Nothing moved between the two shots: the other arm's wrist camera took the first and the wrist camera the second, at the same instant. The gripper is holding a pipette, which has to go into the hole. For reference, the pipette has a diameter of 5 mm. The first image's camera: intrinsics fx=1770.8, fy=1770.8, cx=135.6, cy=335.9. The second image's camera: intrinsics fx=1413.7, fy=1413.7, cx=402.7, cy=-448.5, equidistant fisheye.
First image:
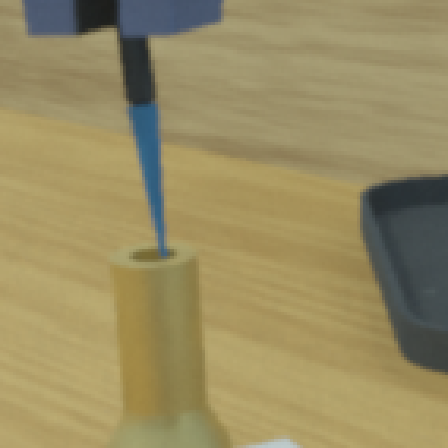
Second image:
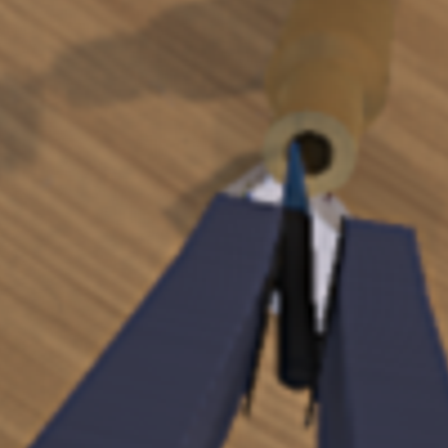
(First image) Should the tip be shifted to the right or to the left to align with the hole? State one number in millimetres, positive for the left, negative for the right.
+1.7
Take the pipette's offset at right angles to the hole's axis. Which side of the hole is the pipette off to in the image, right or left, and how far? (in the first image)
Right, 1.7 mm
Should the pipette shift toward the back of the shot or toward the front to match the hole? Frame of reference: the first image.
Toward the back
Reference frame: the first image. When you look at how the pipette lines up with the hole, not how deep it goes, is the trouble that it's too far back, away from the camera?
No
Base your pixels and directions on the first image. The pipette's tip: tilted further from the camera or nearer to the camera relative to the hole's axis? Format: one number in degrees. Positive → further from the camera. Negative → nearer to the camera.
-7
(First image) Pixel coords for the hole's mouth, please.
[153, 254]
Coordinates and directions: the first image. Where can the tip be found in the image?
[163, 256]
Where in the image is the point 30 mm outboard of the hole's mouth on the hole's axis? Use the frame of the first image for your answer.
[138, 72]
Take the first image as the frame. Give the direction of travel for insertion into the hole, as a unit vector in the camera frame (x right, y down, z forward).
[0.08, 0.94, 0.33]
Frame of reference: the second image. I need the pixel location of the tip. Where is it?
[294, 145]
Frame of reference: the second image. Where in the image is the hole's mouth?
[309, 153]
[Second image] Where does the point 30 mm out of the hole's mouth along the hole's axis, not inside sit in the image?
[290, 229]
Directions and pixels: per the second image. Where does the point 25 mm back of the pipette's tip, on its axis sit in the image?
[295, 222]
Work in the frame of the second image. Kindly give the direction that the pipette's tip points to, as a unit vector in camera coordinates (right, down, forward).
[-0.08, -0.04, 1.00]
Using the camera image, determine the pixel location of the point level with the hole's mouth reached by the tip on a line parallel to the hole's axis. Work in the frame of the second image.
[294, 144]
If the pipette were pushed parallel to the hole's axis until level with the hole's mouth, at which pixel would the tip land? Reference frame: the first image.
[163, 257]
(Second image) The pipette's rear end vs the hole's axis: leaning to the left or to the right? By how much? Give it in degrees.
7 deg right
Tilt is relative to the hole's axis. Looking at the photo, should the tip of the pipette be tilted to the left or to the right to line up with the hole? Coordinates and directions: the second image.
To the right.
